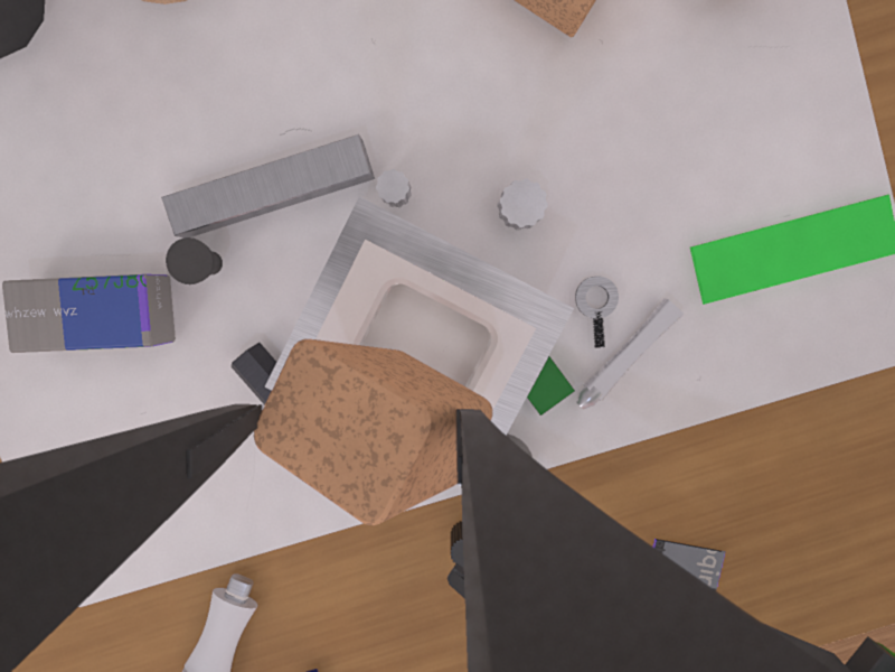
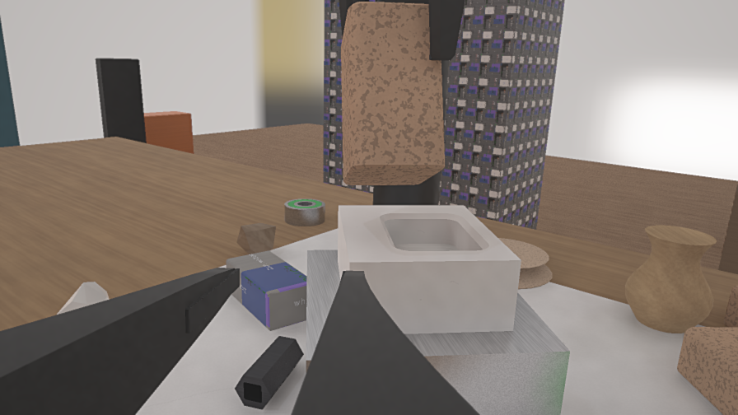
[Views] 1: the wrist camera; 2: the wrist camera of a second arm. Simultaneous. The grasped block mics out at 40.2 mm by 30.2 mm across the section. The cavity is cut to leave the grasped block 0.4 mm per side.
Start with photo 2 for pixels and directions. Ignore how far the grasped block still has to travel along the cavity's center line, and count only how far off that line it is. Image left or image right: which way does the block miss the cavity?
Image left

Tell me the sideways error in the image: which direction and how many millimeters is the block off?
Left, 15.5 mm

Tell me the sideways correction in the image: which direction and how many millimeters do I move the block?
Right, 15.5 mm

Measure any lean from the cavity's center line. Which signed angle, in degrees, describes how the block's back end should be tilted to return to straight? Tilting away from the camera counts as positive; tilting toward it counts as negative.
-21°

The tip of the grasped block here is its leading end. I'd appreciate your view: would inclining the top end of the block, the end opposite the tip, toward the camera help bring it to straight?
Yes

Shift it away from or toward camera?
Away

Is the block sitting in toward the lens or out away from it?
in

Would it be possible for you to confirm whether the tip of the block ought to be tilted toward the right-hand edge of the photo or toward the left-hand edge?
It ought to be tilted toward the left-hand edge.

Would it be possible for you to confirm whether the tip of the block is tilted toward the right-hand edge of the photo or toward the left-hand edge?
It is tilted toward the right-hand edge.
